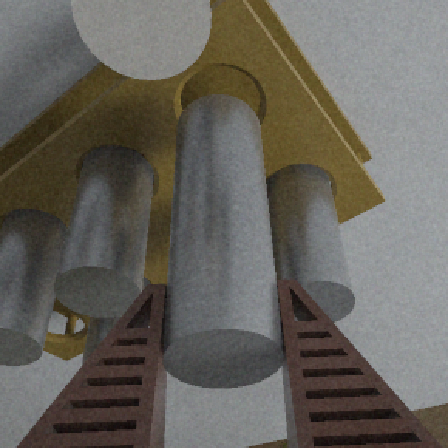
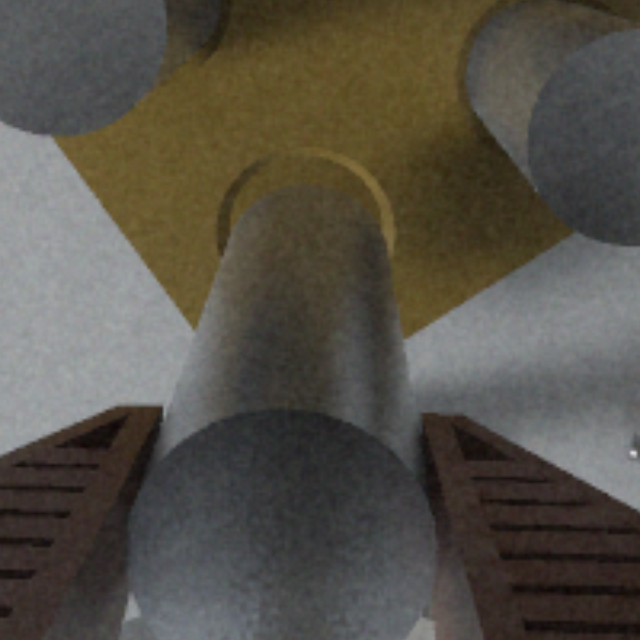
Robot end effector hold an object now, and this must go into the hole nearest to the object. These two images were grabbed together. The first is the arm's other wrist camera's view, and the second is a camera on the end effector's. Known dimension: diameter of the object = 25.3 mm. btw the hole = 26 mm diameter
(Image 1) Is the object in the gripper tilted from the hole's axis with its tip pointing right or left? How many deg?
left, 0.1°
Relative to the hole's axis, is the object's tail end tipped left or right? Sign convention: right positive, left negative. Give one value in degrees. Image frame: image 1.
0.1
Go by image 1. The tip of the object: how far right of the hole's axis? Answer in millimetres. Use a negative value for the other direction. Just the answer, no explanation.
-1
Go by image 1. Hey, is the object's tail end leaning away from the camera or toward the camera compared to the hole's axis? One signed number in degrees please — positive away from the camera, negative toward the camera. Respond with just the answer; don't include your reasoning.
0.7
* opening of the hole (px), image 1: (220, 107)
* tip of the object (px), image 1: (218, 131)
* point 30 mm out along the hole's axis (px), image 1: (221, 167)
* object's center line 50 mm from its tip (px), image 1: (221, 256)
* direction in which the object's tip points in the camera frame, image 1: [-0.05, -0.79, 0.62]
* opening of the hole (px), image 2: (305, 234)
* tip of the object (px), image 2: (307, 263)
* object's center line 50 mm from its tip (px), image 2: (295, 402)
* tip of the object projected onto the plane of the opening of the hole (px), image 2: (309, 238)
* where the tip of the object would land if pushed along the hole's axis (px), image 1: (218, 105)
